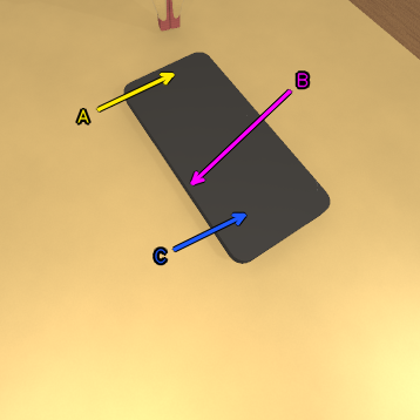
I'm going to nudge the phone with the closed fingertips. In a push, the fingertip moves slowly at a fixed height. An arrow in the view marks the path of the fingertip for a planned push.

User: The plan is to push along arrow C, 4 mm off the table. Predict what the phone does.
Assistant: It slides, and turns counterclockwise by about 15° (seen from above).
